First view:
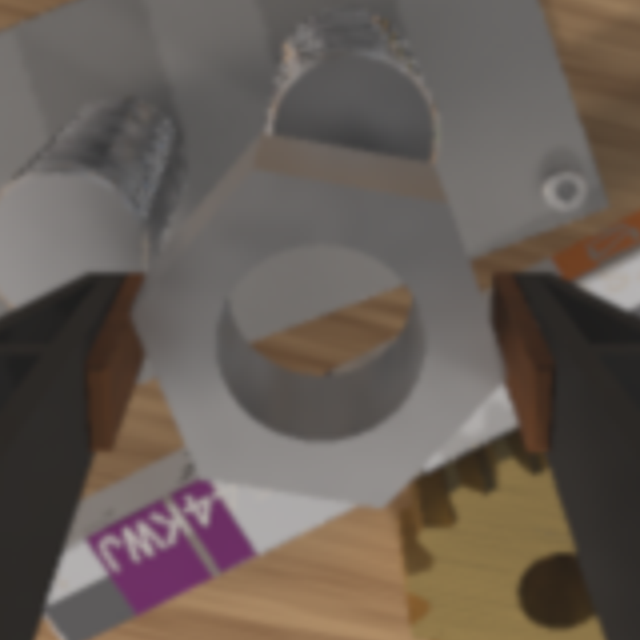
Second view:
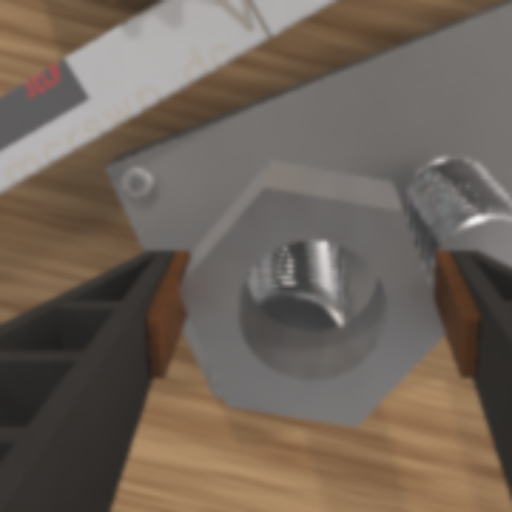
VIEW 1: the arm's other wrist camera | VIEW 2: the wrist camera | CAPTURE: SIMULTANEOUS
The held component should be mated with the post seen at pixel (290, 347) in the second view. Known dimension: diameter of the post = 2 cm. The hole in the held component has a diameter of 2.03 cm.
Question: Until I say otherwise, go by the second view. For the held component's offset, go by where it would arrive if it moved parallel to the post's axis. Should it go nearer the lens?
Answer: No

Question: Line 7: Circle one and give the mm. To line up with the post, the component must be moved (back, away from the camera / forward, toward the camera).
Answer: Back, away from the camera, 16 mm

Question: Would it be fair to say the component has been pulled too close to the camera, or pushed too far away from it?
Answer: pulled

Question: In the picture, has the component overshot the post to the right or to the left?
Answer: It has overshot to the right.
